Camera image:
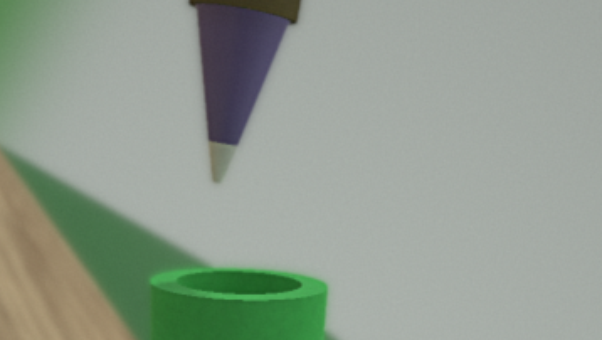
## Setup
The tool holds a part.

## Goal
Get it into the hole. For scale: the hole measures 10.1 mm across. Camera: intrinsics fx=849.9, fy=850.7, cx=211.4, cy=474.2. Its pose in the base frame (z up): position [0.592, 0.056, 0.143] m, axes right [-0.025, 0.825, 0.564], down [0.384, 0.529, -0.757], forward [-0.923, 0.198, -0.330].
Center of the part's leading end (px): (216, 183)
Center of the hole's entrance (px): (239, 281)
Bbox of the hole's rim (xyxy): [176, 271, 302, 294]
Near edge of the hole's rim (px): (239, 294)
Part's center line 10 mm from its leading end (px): (238, 45)
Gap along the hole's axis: 7.1 mm
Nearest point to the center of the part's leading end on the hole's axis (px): (242, 187)
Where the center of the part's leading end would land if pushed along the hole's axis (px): (214, 273)
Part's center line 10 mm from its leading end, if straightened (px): (220, 44)
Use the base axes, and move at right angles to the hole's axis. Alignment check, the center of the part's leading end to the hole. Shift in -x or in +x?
+x
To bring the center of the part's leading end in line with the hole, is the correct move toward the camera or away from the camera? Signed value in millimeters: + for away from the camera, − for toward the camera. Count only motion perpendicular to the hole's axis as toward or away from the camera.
-3.7
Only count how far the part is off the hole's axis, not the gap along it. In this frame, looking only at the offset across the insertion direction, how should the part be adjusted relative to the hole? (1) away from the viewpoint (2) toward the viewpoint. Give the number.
2
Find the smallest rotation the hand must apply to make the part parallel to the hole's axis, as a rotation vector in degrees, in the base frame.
[7, 0, 0]
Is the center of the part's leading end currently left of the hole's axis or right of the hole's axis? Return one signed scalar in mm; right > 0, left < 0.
-2.0
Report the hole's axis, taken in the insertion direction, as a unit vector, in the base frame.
[-0.01, 0.54, -0.84]
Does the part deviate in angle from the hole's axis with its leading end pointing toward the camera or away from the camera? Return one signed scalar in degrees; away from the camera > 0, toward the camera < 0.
0
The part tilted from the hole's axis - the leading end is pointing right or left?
Left
